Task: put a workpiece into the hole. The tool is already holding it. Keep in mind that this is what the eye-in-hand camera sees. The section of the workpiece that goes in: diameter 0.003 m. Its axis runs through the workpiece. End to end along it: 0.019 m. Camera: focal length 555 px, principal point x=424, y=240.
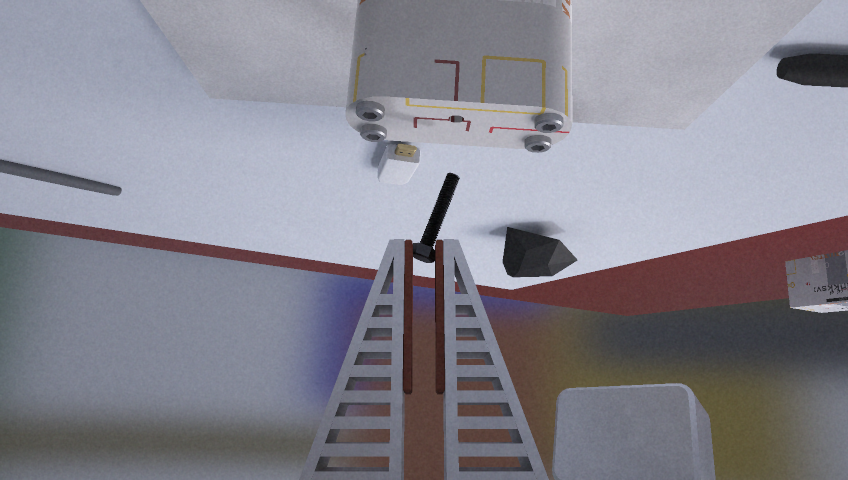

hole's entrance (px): x=456, y=119
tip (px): x=453, y=175
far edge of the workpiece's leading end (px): x=453, y=178
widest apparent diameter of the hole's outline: 16 px
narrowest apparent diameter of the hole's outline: 7 px
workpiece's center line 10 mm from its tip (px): x=436, y=218
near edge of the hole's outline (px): x=456, y=115
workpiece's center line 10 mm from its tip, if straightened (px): x=451, y=221
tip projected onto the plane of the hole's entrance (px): x=455, y=132

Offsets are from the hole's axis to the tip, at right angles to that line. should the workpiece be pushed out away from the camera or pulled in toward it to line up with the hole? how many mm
pulled in toward the camera, 6.0 mm

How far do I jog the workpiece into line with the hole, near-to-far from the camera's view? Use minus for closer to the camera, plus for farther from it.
-6.0 mm
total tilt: 17°
